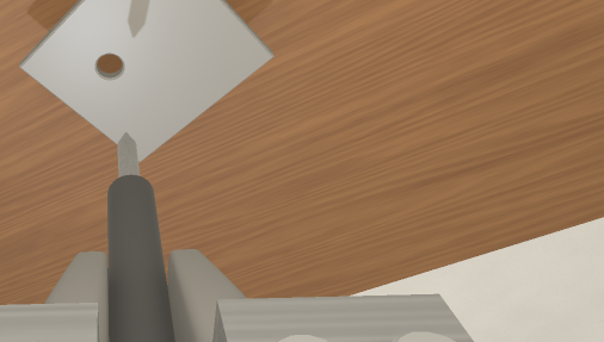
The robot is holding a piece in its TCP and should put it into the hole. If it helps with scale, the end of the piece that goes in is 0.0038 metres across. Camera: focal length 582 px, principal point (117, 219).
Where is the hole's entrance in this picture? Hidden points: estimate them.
(109, 67)
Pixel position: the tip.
(126, 133)
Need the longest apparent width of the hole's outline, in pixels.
26
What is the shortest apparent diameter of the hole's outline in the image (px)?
24
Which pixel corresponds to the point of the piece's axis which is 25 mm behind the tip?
(130, 196)
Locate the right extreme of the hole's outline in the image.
(122, 67)
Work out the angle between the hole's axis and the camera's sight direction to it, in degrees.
29
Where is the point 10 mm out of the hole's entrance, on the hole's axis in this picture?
(108, 89)
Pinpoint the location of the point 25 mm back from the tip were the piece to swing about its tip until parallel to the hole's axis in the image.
(126, 216)
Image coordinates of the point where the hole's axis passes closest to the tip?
(107, 122)
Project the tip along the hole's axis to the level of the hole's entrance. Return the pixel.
(125, 77)
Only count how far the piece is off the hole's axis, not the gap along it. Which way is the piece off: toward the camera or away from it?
Away from the camera, 2.7 mm.
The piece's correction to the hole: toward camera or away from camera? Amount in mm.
Toward camera, 2.7 mm.
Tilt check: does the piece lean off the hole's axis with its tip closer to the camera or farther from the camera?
Farther
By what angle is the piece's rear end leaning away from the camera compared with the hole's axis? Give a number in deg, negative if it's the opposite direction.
-10
